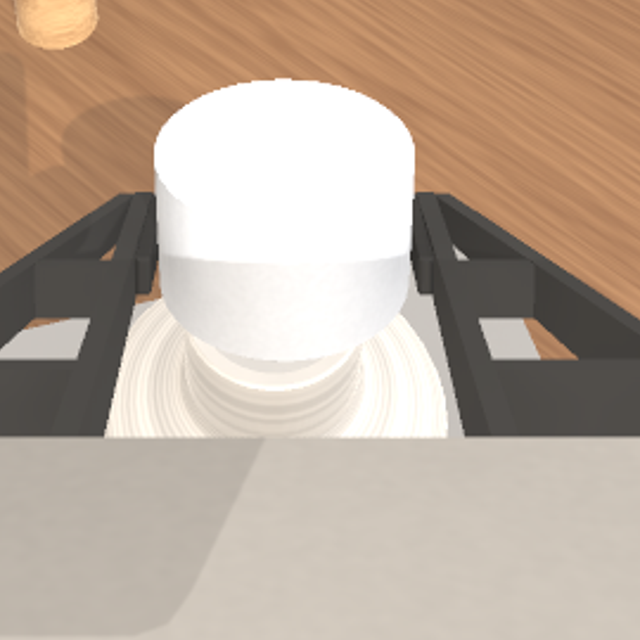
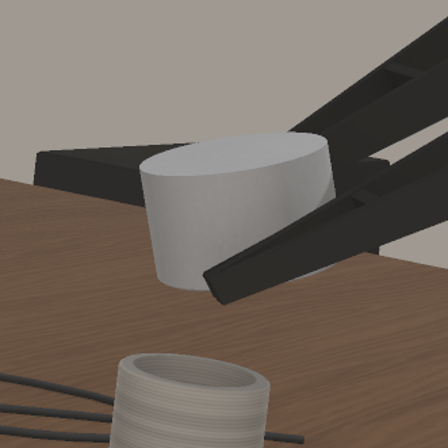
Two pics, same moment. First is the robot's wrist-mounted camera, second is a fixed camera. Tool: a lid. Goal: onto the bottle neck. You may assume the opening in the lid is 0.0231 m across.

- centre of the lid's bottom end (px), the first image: (284, 275)
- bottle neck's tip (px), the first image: (274, 306)
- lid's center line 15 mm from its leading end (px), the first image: (284, 163)
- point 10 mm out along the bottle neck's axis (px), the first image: (275, 257)
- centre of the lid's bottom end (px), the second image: (250, 264)
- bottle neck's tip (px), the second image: (194, 370)
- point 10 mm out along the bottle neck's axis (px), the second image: (202, 303)
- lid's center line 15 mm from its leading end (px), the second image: (234, 165)
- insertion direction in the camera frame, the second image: [-0.11, 0.99, 0.04]
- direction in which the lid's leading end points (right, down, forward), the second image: [0.17, 0.98, 0.08]
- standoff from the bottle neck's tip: 16.2 mm
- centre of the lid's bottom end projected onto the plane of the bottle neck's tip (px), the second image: (237, 373)
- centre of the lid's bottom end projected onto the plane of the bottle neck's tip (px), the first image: (281, 355)
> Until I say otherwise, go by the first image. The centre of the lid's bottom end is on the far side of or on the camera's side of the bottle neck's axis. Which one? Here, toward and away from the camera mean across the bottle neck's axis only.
camera's side
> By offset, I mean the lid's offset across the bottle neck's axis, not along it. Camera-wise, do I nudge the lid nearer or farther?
farther
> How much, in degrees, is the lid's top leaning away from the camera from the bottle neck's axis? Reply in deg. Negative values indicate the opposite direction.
16
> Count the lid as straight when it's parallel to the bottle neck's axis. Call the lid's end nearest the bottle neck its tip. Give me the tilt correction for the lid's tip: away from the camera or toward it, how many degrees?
Away from the camera, 16°
